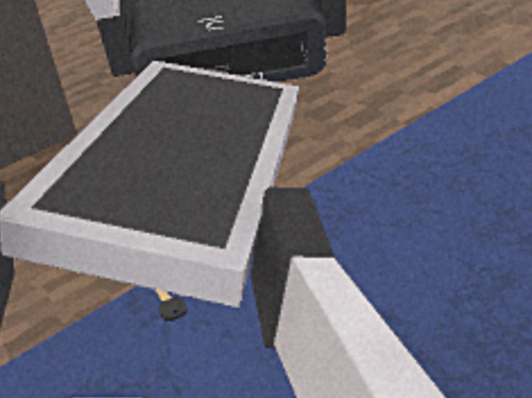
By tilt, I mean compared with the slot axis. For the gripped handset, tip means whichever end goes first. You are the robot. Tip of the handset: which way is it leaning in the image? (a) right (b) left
a
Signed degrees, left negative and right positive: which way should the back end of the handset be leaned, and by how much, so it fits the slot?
+14°
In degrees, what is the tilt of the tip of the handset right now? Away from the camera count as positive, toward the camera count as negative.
+17°
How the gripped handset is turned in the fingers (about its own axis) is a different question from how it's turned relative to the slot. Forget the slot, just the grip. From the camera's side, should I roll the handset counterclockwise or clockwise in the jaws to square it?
counterclockwise
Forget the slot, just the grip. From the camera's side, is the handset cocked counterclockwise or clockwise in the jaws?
clockwise
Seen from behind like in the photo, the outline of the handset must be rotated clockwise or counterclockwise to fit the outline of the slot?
counterclockwise
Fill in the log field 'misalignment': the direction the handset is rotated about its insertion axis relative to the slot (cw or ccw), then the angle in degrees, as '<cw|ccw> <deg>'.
cw 14
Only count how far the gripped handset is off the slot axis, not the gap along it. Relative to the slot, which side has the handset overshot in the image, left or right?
Left
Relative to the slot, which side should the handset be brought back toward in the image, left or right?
Right
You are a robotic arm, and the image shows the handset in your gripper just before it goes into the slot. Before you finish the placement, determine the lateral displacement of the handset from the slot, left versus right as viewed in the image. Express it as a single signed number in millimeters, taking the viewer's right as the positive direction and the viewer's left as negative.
-4.3 mm
